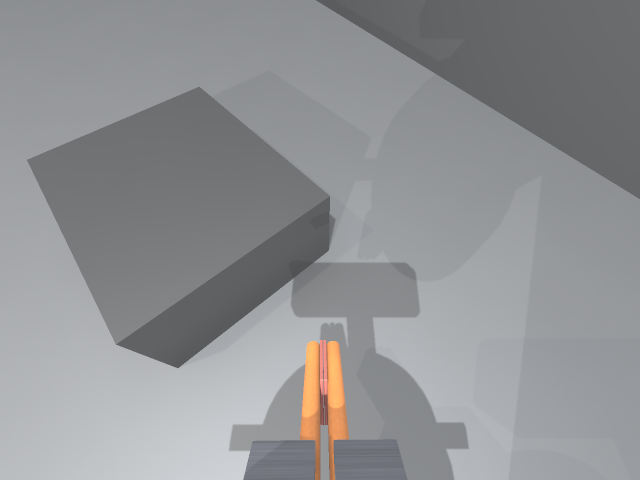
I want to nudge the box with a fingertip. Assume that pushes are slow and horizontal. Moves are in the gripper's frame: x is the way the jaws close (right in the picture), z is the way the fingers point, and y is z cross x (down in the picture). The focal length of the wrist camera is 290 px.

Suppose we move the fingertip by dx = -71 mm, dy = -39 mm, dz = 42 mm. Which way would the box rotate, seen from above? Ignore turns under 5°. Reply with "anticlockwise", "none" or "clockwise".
clockwise

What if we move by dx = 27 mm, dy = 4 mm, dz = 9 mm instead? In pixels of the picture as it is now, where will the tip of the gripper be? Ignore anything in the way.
(383, 353)

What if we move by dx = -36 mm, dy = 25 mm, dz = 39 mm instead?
(259, 352)

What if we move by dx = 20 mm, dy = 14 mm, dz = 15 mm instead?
(365, 362)

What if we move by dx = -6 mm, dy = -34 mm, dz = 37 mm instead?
(310, 253)

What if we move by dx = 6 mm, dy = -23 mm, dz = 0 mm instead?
(338, 310)

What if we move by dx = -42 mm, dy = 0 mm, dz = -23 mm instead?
(198, 405)

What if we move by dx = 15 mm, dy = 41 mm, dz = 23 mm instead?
(351, 398)
